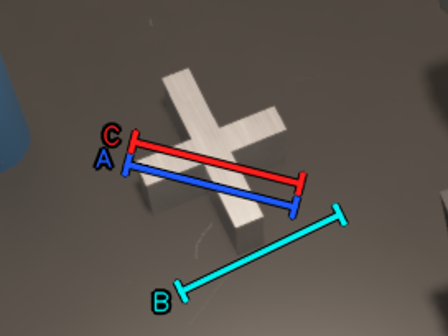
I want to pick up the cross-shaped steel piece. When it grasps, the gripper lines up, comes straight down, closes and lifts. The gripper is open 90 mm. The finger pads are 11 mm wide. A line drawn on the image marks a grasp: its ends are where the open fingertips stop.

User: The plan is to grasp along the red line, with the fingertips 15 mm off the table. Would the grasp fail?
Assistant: No.
